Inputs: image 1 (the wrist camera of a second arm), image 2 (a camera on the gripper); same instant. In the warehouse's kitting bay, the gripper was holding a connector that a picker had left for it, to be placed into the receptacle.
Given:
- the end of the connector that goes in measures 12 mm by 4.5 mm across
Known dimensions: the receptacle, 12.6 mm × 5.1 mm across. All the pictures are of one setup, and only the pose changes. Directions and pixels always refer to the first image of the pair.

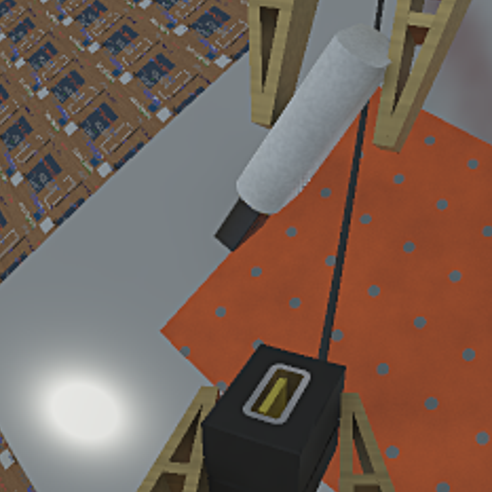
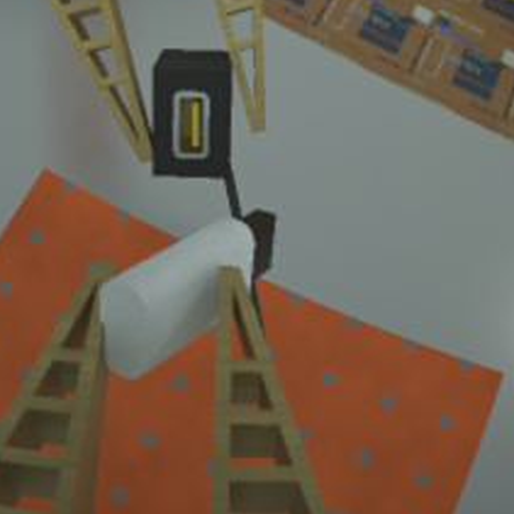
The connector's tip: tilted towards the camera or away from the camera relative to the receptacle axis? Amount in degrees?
14.9 degrees away
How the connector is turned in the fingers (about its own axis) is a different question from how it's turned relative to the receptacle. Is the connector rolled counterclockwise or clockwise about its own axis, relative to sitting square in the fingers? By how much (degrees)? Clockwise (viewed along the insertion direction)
4.0 degrees clockwise
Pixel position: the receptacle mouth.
(278, 392)
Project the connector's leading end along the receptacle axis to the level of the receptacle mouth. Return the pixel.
(237, 319)

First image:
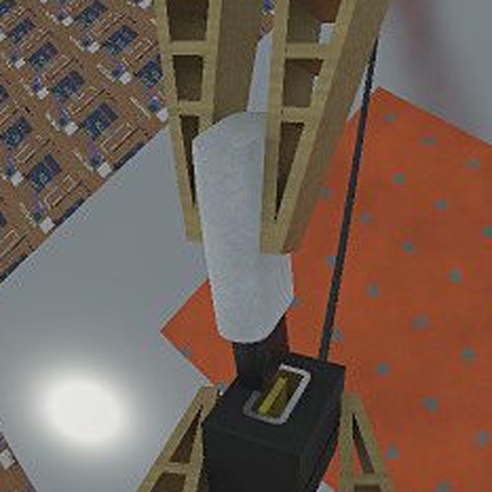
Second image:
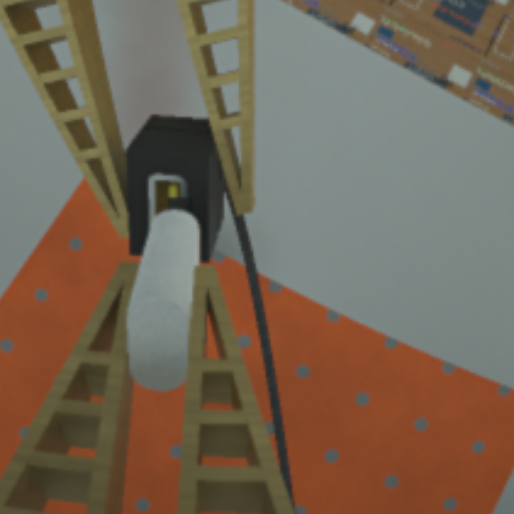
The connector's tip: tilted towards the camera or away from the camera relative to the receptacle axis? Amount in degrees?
0.2 degrees away
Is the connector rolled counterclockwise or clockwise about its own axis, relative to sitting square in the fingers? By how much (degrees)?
0.0 degrees
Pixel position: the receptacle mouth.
(278, 392)
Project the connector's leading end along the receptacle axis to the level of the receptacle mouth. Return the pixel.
(265, 381)

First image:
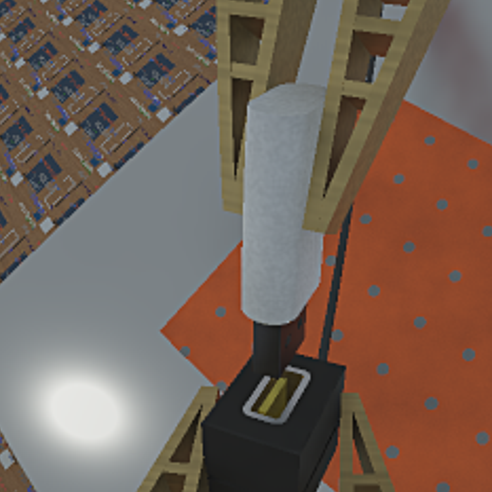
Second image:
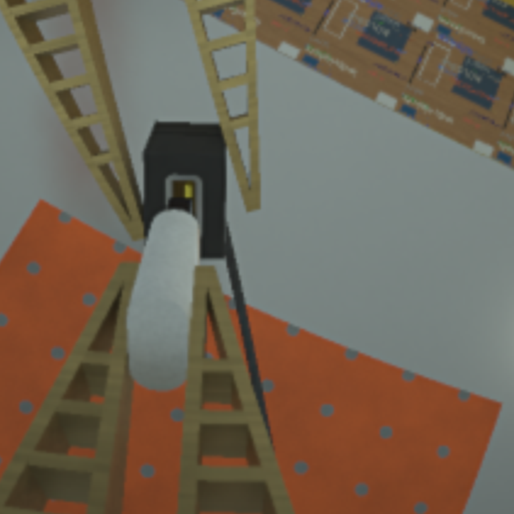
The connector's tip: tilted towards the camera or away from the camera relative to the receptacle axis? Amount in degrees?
0.0 degrees
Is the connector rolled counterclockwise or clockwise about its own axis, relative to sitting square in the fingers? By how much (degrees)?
0.0 degrees
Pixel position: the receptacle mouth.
(278, 392)
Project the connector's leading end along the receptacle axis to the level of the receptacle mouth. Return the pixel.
(278, 392)

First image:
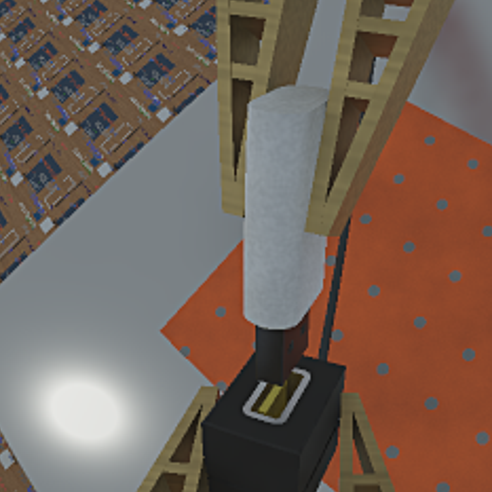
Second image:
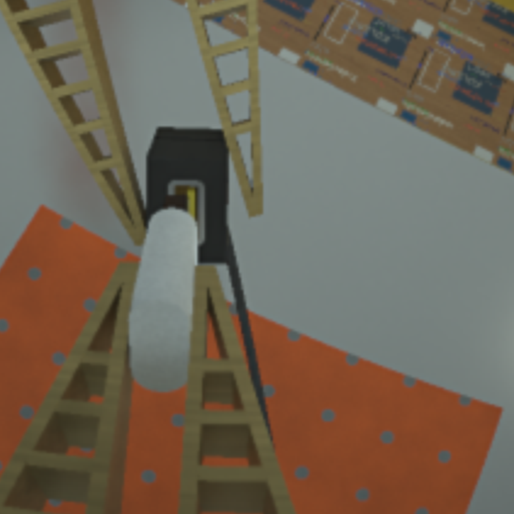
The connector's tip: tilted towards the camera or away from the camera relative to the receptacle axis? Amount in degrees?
2.1 degrees towards
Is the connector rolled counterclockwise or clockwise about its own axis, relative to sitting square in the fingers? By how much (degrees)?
0.0 degrees
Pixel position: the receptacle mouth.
(278, 392)
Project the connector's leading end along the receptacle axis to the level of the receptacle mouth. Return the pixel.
(281, 400)

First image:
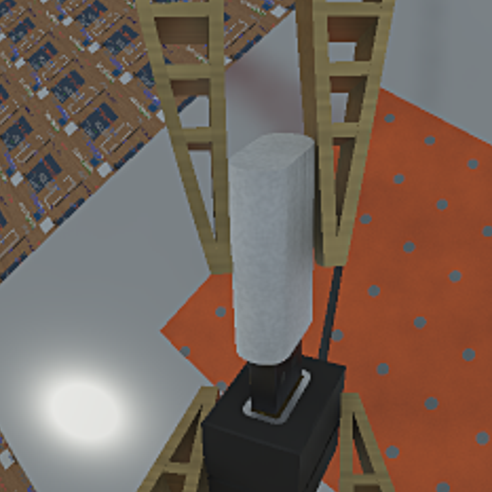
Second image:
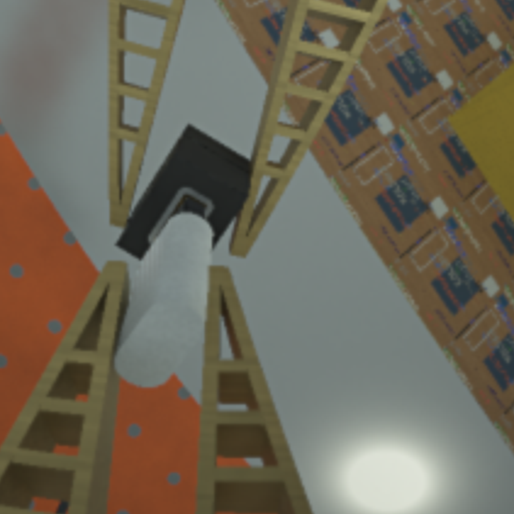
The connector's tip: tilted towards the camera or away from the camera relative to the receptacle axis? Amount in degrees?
1.1 degrees towards
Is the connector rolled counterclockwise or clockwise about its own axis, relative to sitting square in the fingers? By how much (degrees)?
30.7 degrees clockwise
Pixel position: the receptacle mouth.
(278, 392)
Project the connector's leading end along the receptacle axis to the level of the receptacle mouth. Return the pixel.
(277, 392)

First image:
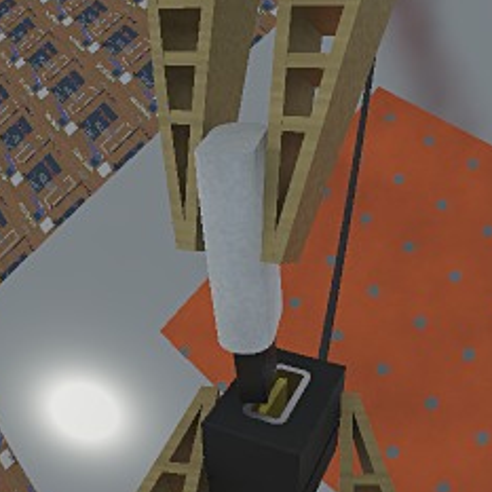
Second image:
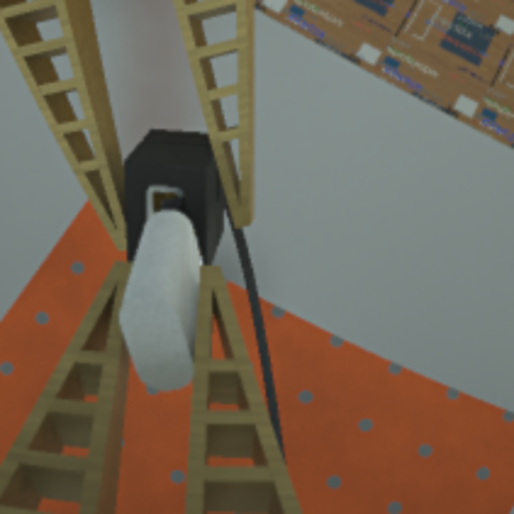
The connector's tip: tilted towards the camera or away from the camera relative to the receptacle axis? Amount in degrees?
2.4 degrees towards
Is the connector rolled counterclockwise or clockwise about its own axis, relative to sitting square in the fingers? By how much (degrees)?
13.6 degrees counterclockwise
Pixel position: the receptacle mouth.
(278, 392)
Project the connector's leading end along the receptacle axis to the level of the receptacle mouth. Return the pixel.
(259, 387)
